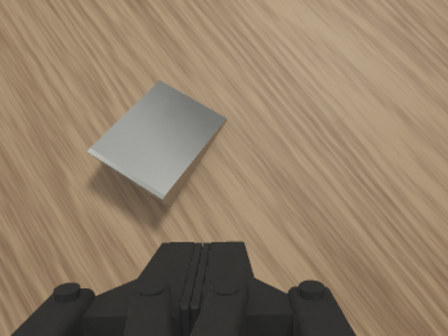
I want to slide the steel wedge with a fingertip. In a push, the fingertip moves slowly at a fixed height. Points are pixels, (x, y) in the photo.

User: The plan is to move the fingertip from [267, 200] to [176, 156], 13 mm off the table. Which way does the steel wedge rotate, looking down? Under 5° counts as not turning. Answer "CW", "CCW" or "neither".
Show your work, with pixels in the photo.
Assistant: In the photo, it goes mostly left.
The center of mass is at [154, 148].
The push's line passes through the center of mass.
Pushing left, through the center of mass, slides it with almost no turn.
Answer: neither
